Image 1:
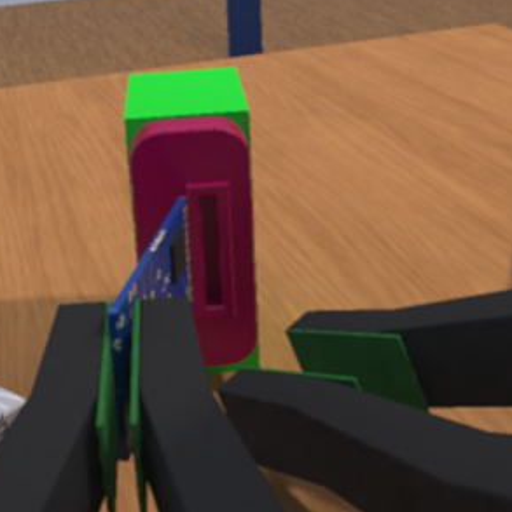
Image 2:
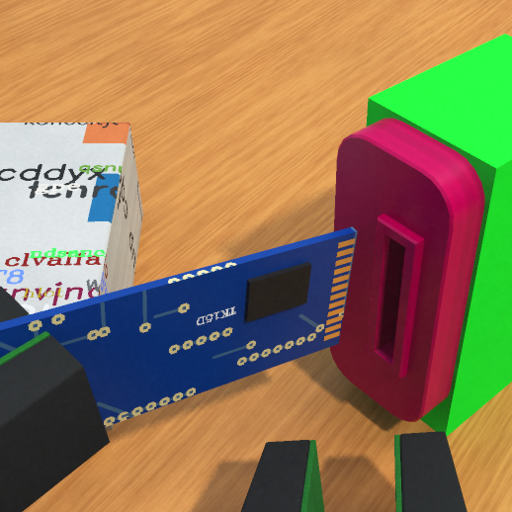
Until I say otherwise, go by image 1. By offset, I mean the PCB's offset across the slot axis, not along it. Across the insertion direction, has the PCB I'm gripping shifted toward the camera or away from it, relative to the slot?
It has shifted toward the camera.
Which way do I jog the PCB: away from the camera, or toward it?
away
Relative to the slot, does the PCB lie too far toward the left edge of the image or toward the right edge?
It lies too far toward the left edge.
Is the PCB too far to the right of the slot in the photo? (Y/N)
N
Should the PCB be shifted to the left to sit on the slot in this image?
No
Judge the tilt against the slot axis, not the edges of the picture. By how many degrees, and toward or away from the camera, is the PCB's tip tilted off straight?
6.9 degrees, away from the camera.
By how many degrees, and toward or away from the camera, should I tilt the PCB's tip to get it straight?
6.9 degrees, toward the camera.
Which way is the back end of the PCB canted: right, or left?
It's canted left.
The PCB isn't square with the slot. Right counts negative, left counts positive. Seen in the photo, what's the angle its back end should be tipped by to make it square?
-10.7°
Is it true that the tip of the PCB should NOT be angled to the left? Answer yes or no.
no
